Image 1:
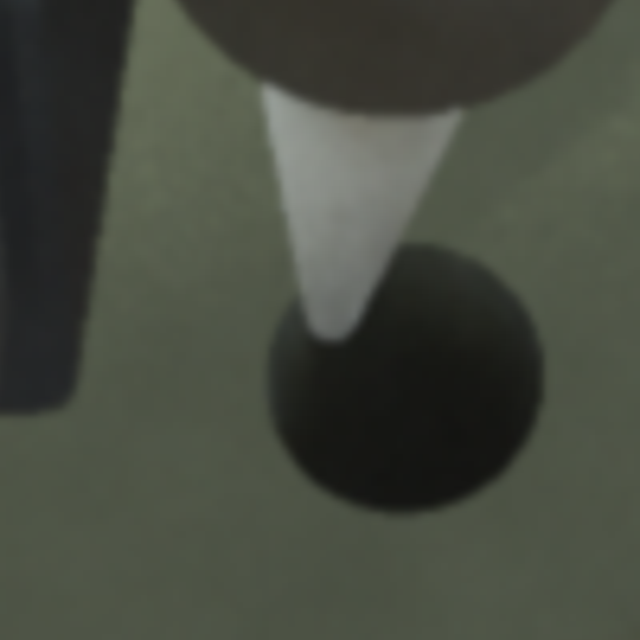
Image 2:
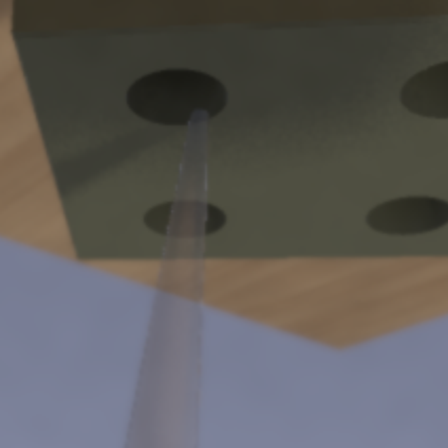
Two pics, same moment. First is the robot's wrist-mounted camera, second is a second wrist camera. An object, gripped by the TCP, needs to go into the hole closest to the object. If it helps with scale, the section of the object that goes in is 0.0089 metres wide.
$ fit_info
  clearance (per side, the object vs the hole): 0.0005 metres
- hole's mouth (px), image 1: (405, 377)
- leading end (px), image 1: (332, 314)
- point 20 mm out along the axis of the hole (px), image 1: (377, 217)
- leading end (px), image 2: (200, 114)
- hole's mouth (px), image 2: (176, 98)
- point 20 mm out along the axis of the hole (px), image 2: (171, 291)
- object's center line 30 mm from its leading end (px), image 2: (166, 398)
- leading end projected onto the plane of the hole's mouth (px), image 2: (200, 112)
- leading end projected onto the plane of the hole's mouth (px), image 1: (332, 316)
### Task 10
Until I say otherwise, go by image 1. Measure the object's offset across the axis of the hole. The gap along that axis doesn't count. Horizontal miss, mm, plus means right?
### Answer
-2.1 mm
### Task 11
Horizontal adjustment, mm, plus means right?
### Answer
2.1 mm
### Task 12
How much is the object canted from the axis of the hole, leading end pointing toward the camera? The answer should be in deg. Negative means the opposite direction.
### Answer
-4
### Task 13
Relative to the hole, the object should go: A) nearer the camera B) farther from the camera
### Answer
A
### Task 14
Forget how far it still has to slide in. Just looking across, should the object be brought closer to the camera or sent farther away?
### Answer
closer
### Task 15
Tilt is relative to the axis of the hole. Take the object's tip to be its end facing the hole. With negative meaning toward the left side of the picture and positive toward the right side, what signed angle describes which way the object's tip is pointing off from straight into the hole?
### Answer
-4°
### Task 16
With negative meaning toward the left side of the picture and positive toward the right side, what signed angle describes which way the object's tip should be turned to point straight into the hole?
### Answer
+4°
